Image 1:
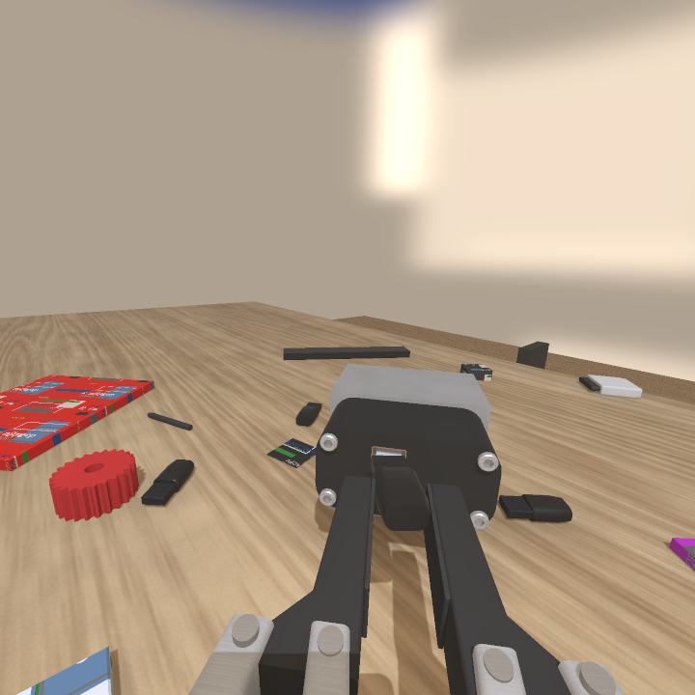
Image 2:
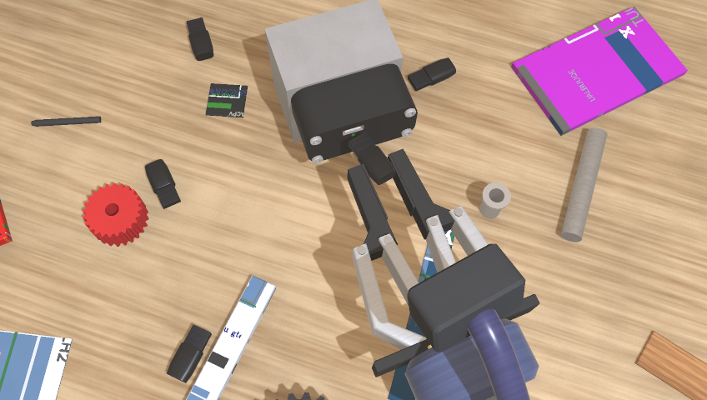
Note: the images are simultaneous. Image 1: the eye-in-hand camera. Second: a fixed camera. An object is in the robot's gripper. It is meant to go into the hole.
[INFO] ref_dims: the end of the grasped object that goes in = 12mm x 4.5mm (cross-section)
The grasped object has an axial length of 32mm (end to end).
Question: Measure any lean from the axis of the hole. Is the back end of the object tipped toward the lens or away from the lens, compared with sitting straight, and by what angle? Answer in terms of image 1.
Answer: Toward the lens, 7°
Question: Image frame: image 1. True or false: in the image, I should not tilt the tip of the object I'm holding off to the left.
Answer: True
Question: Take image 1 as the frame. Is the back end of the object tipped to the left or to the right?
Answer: right
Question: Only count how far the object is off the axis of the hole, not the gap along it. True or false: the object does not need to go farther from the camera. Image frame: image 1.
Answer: False
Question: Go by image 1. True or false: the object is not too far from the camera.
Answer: True
